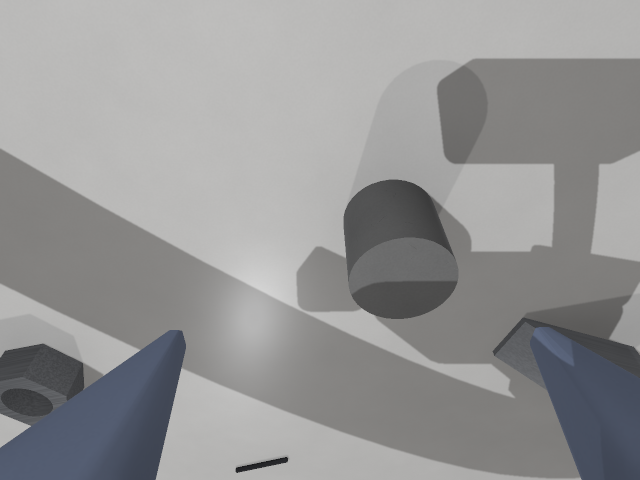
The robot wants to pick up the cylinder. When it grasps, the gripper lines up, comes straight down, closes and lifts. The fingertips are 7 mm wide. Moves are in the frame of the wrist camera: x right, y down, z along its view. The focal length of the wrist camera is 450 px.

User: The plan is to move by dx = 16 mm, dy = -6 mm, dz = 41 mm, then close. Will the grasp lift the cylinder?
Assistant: No.

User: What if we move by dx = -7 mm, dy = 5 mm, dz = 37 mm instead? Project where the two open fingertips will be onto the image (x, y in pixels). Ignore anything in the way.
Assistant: (198, 329) and (460, 327)

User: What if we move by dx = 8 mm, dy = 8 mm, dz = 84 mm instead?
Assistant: (260, 315) and (459, 313)

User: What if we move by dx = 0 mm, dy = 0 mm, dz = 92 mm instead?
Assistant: (245, 293) and (437, 292)

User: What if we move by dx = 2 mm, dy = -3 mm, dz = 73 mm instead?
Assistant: (242, 292) and (453, 291)
